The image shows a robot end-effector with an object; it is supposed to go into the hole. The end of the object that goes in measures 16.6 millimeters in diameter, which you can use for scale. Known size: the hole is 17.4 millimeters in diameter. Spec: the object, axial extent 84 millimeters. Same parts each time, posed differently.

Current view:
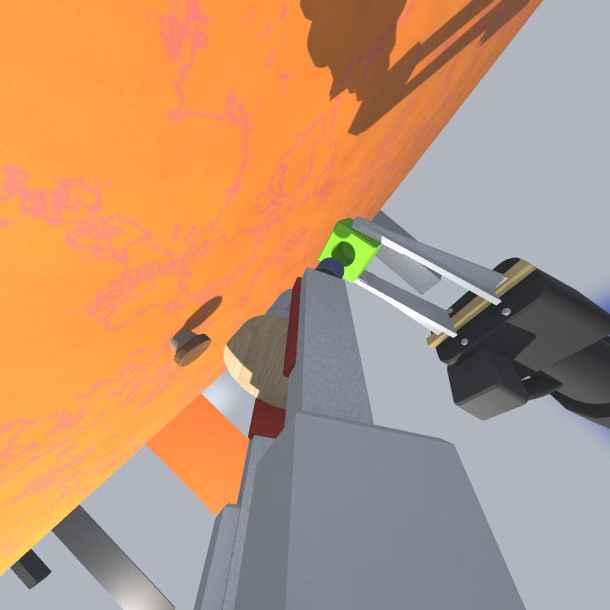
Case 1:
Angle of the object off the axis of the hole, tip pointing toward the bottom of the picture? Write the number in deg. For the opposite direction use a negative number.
-7
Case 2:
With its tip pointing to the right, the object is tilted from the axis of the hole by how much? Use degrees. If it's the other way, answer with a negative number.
-10

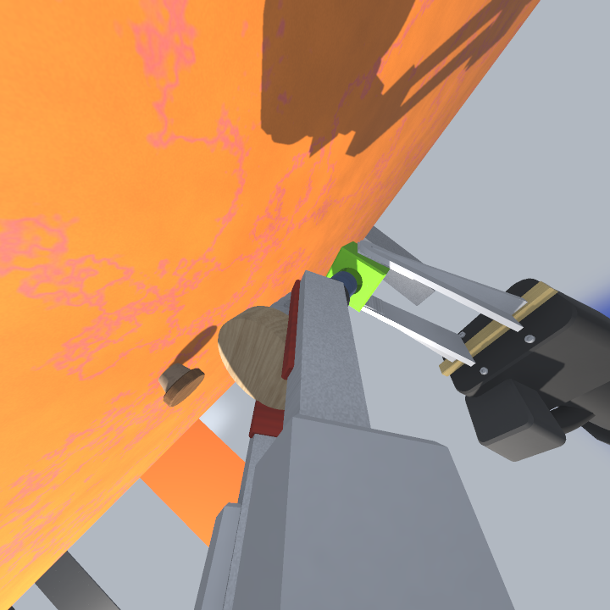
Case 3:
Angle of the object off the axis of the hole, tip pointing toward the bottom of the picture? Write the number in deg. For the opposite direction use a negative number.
-3
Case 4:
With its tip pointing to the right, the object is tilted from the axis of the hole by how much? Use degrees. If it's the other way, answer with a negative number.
1

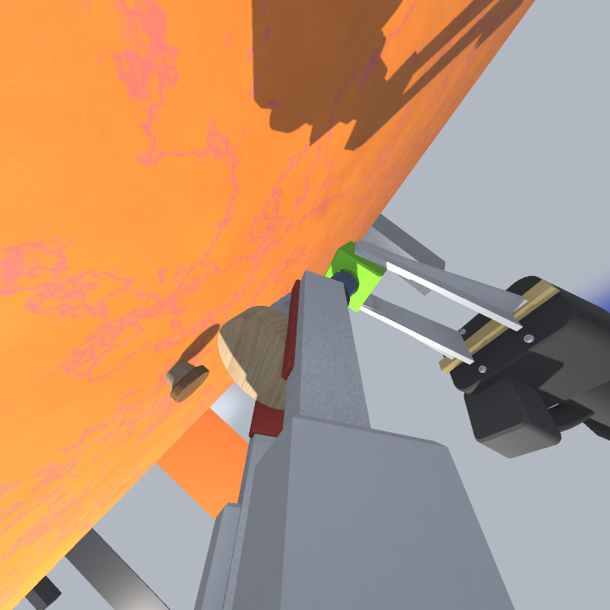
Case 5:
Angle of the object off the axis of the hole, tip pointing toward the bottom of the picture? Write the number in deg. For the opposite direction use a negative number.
0
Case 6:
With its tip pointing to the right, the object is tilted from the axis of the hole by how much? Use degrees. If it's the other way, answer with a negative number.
0

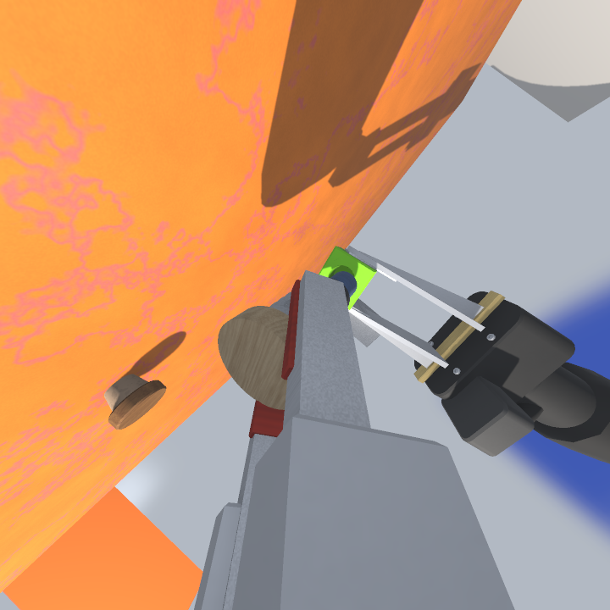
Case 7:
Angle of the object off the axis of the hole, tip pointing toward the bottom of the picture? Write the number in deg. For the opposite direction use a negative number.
-14
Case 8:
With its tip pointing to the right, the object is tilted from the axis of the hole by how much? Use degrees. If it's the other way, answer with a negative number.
12

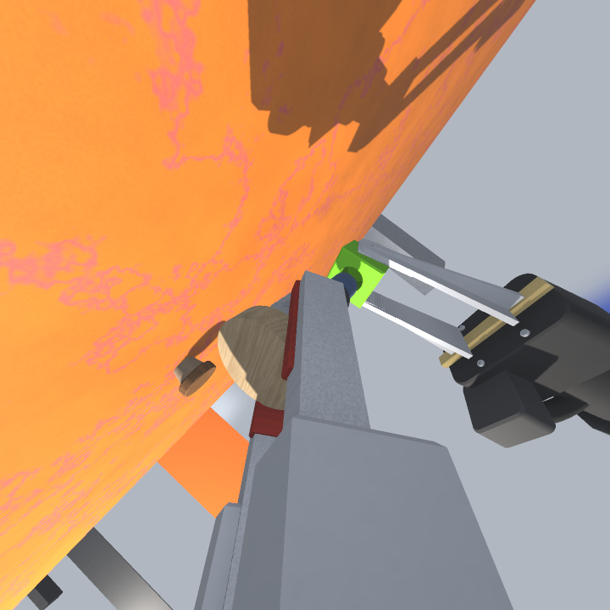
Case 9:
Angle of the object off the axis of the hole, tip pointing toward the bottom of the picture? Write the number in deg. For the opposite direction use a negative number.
1
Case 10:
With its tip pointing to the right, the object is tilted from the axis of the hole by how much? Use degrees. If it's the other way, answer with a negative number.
0

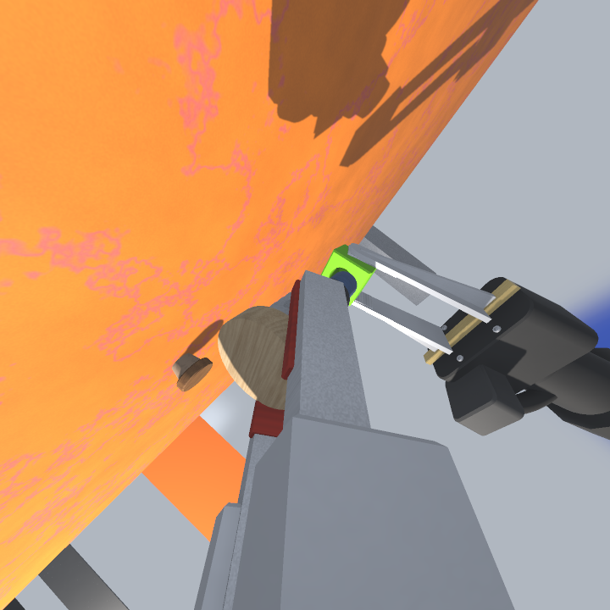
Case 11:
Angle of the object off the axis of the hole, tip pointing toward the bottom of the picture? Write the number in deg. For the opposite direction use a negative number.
-3
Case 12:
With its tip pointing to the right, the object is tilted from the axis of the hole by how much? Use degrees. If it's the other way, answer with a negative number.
1

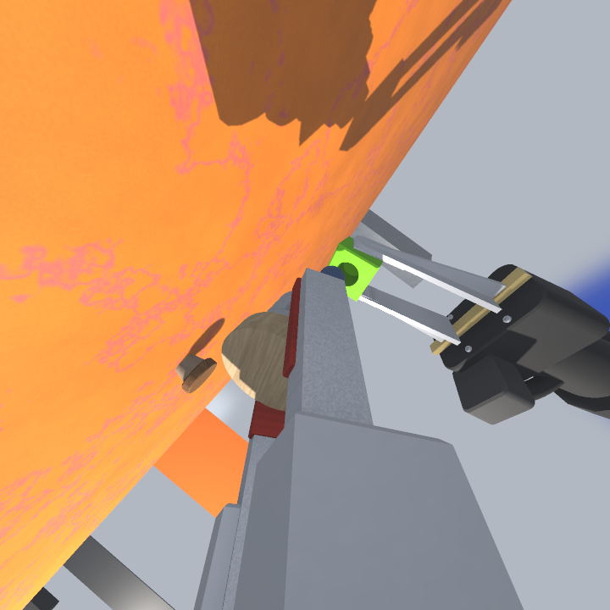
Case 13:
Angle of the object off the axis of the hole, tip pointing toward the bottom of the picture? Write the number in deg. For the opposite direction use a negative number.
-2
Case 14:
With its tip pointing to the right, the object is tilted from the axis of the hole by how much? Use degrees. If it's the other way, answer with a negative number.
-5

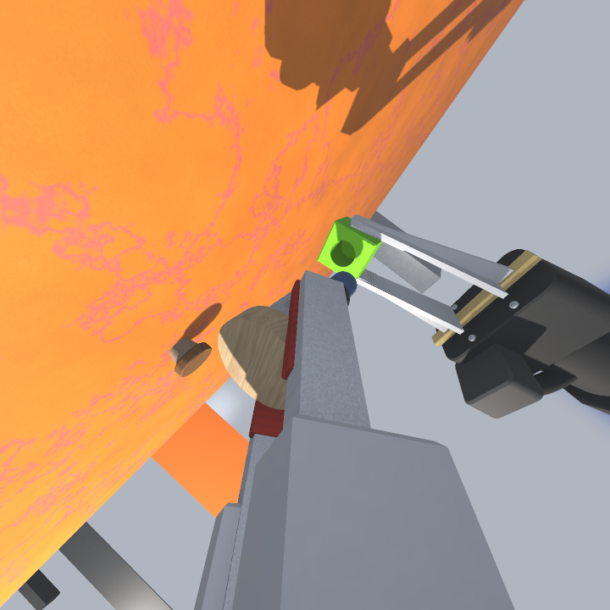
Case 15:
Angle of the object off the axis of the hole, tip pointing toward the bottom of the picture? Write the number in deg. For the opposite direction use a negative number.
0
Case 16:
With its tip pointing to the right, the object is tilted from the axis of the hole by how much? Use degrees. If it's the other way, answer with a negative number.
1
